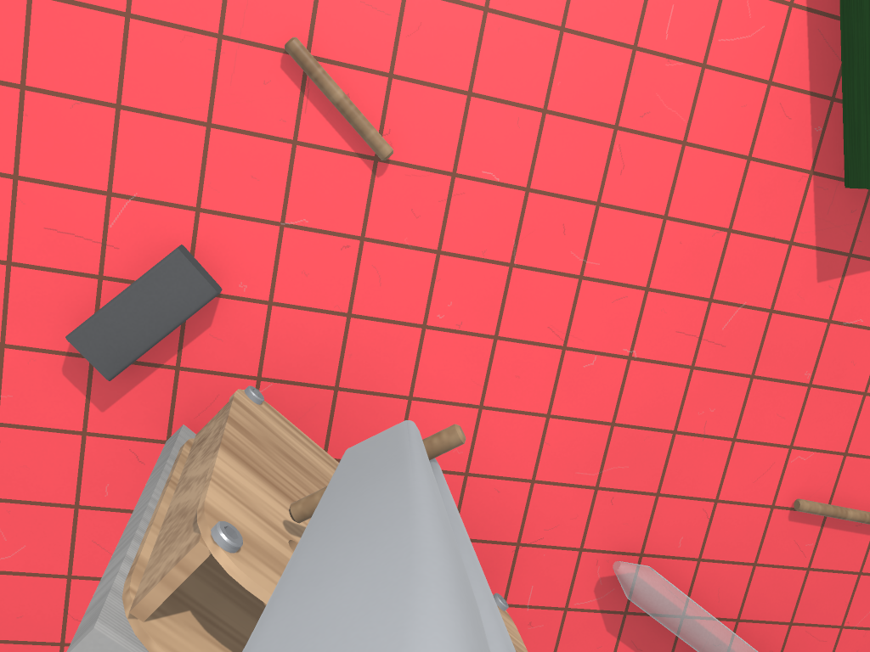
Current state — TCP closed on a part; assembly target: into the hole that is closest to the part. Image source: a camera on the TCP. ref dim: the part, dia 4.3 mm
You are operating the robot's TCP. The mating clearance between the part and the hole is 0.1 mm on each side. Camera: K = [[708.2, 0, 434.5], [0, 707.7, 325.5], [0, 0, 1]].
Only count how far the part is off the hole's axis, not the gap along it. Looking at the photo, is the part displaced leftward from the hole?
Yes
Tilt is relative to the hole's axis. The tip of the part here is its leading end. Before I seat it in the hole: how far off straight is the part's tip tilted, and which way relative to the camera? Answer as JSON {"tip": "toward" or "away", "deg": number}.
{"tip": "away", "deg": 3}
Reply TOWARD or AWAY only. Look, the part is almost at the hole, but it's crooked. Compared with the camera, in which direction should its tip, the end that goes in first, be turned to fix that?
TOWARD
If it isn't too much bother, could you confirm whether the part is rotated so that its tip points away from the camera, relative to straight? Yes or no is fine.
Yes
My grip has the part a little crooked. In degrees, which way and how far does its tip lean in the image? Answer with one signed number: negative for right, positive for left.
19°
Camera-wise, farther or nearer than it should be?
Farther
